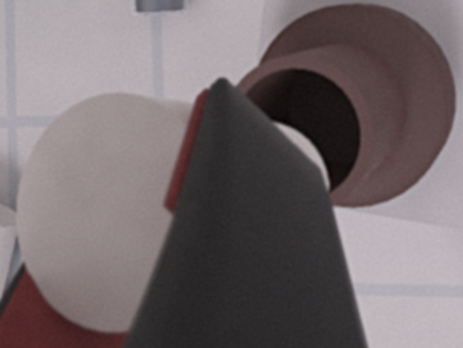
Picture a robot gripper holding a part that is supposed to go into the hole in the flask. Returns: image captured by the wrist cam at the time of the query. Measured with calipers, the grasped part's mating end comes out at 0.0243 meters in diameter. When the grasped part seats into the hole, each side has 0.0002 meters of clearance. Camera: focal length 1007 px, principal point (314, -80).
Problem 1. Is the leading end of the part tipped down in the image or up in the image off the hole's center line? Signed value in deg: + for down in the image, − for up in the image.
8
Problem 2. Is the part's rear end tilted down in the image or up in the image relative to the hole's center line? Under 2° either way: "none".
Up
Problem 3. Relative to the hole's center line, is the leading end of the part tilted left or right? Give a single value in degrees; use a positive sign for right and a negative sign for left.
8
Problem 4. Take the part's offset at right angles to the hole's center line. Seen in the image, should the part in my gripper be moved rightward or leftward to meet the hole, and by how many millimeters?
Leftward, 5 mm
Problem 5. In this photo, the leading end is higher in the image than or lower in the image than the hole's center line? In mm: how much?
3 mm lower
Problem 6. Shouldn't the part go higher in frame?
Yes
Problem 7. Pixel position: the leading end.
(266, 190)
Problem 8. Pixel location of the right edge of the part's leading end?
(328, 193)
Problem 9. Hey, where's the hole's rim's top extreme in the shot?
(296, 68)
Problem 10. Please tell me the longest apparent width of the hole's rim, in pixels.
134
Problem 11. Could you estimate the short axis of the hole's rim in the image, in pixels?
127
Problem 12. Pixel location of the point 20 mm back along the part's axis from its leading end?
(206, 197)
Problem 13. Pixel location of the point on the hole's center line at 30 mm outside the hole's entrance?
(249, 160)
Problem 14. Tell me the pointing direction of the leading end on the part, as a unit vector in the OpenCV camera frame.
[0.36, 0.20, 0.91]
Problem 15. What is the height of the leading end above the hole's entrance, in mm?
36
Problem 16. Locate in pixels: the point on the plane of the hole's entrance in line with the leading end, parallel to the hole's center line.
(320, 152)
